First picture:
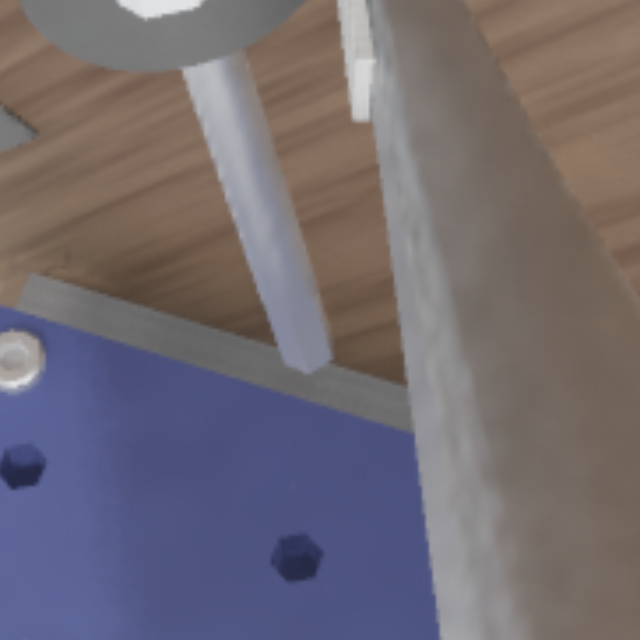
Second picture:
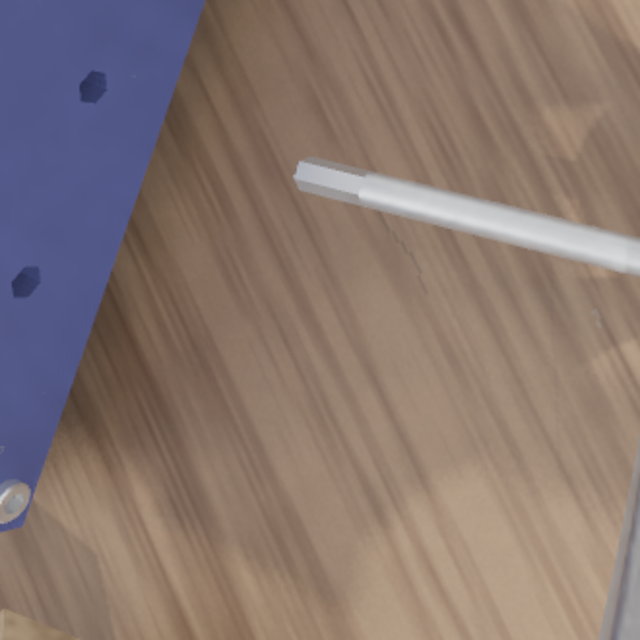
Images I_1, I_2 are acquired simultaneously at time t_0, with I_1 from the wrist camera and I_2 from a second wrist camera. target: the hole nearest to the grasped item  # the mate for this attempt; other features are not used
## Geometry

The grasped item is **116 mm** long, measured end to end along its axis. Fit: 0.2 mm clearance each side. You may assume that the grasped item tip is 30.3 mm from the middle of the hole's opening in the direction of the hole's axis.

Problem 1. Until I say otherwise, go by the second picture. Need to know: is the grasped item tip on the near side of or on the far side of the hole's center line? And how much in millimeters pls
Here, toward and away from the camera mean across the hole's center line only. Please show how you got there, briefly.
The second picture: leading end at (303, 172), hole at (93, 87)
The first picture: leading end at (308, 350), hole at (296, 557)
Let g be the gap along the axis, d the offset away from the second picture's camera, and s the offset downward in the second picture
s ≈ -0.3 mm
In the second picture it looks 26.7 mm out along the axis: 0.75 g + 0.66 d = 26.7
In the first picture it looks 3.3 mm across the axis (right is positive): 0.59 d + 0.81 s = 3.3
Solving: g = 30.3 mm, d = 6.0 mm
Final answer: 6.0 mm to the far side
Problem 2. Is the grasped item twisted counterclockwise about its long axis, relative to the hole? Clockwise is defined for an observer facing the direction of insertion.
yes
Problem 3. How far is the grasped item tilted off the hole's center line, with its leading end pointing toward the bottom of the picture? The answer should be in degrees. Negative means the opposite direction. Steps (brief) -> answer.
Leading end at (303, 172)
30 mm back along its center line: (508, 224)
If it were straight, that would be at (498, 254)
The difference has a component of 31.8 px toward the top of the picture
At about 8.03 px/mm, that's 31.8 / 8.03 = 4.0 mm
Its tail end leans asin(4.0 / 30) = 8° that way, so its leading end points toward the bottom of the picture
Final answer: 8
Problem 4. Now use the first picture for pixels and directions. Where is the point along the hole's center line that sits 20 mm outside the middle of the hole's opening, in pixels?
(284, 465)
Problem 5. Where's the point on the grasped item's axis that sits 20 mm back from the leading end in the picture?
(265, 219)
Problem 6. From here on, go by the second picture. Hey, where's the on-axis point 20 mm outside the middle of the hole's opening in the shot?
(212, 137)
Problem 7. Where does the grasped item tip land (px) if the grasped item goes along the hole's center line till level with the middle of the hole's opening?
(124, 97)
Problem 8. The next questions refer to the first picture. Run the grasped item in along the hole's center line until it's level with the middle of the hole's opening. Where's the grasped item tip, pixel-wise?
(324, 500)
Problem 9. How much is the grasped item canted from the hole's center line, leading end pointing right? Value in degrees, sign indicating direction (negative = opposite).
6
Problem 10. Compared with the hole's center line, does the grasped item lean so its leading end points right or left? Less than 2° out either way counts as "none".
right
